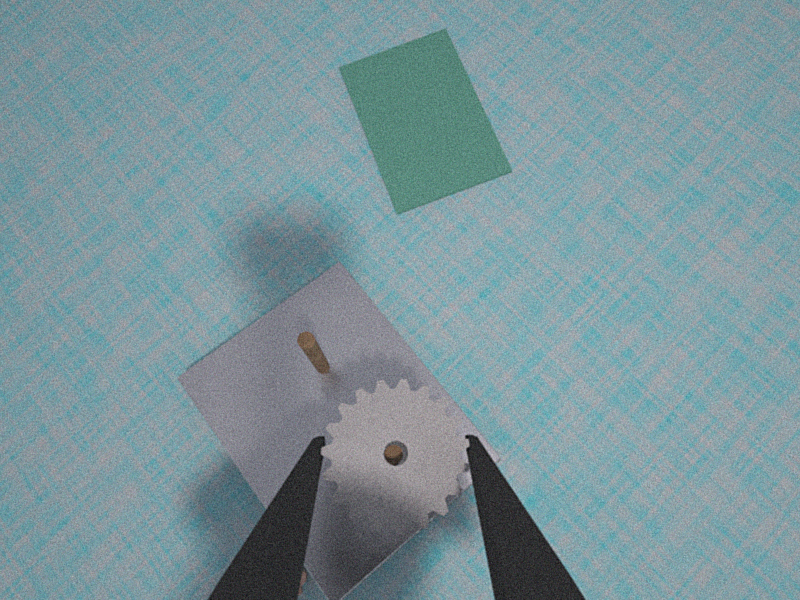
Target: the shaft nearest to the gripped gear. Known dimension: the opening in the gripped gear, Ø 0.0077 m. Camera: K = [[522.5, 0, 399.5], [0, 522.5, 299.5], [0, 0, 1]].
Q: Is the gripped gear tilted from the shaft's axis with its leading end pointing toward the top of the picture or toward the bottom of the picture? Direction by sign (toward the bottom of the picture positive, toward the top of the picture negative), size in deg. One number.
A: 0
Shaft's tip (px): (393, 454)
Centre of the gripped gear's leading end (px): (395, 453)
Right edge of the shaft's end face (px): (403, 454)
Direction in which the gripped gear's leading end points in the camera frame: [-0.03, 0.30, 0.95]
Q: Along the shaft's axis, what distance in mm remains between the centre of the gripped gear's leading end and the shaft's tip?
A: Can't tell exactly when looking along the axis: about 0 to 13 mm. A look from the side would settle it.
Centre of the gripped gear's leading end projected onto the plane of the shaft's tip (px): (395, 453)
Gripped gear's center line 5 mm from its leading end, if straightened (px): (395, 453)
